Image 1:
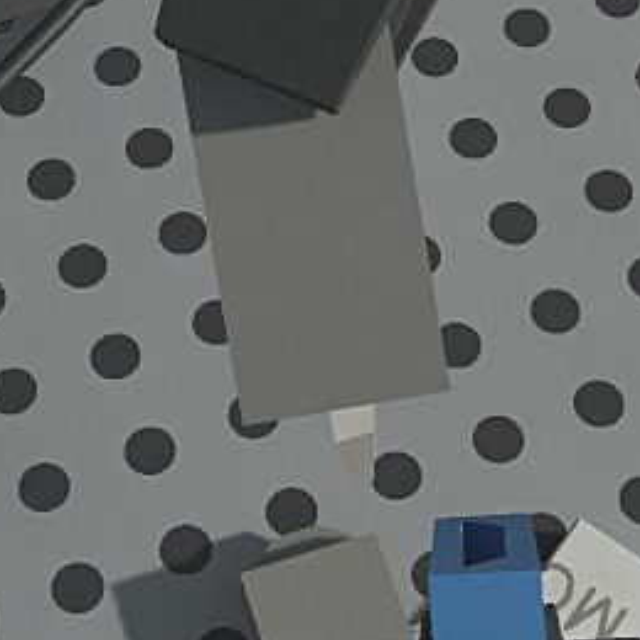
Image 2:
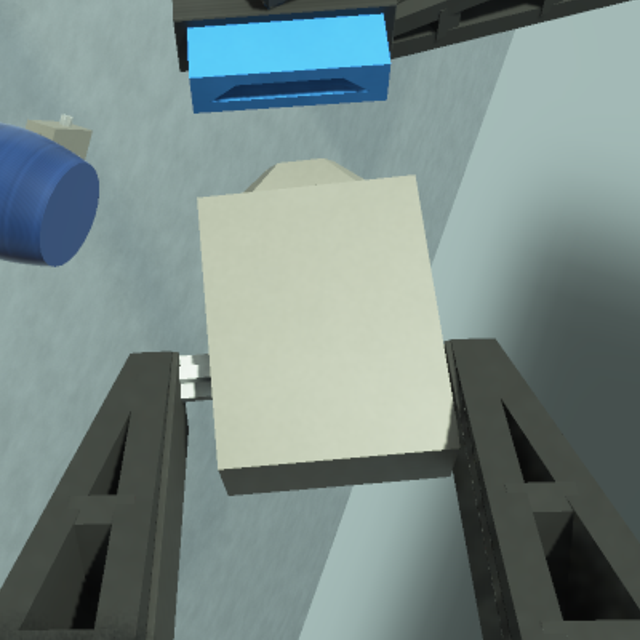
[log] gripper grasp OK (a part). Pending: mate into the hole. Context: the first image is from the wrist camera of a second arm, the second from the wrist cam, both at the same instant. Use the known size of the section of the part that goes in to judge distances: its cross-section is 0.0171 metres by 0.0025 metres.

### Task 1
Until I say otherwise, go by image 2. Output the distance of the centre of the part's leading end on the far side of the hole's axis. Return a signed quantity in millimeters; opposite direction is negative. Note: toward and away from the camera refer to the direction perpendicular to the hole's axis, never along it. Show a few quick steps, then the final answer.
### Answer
Image 2: tip at (300, 162), hole at (289, 89)
Image 1: tip at (366, 475), hole at (483, 541)
Let g be the gap along the axis, d the offset away from image 2's camera, and s the offset to the right in image 2
s ≈ 0.5 mm
In image 2 it looks 8.6 mm out along the axis: 0.81 g + 0.58 d = 8.6
In image 1 it looks -7.6 mm across the axis (right is positive): -1.0 d + 0.05 s = -7.6
Solving: g = 5.2 mm, d = 7.6 mm
Final answer: 7.6
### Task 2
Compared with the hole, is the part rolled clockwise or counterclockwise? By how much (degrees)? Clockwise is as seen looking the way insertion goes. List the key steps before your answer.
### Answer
Across its tip, its midline runs from (269, 166) to (332, 159)
Matched to the hole, that would run from (269, 165) to (332, 159)
So it's rolled about 2° counterclockwise
Final answer: counterclockwise, 2 degrees
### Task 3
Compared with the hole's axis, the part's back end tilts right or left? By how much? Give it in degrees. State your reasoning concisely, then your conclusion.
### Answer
Tip at (300, 162)
30 mm back along its center line: (331, 416)
If it were straight, that would be at (324, 408)
The difference has a component of 6.4 px right
At about 9.65 px/mm, that's 6.4 / 9.65 = 0.7 mm
Its back end leans asin(0.7 / 30) = 1° that way, so its tip points left
Final answer: right, 1 degree
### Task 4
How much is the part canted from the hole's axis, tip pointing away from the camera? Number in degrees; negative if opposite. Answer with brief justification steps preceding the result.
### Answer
If it were straight, the part would be seen about 58° from end-on
It's seen about 64° from end-on
Its back end leans 64 - 58 = 6° away from the camera, so its tip points towards the camera
Final answer: -6
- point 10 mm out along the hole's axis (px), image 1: (473, 395)
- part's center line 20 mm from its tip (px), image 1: (315, 182)
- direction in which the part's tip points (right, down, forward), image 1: [0.17, 0.98, 0.08]
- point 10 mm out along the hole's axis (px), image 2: (296, 163)
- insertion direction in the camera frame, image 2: [-0.03, -0.84, 0.54]
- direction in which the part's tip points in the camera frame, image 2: [-0.06, -0.89, 0.46]
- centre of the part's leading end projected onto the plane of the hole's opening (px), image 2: (297, 126)
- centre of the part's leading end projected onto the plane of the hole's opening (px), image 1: (371, 550)
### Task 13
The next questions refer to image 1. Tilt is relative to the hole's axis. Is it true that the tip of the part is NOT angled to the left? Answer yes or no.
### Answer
yes
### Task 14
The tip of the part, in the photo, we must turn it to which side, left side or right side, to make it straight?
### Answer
left
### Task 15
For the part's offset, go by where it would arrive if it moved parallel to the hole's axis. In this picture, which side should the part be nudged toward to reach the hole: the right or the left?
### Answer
It should be nudged toward the right.
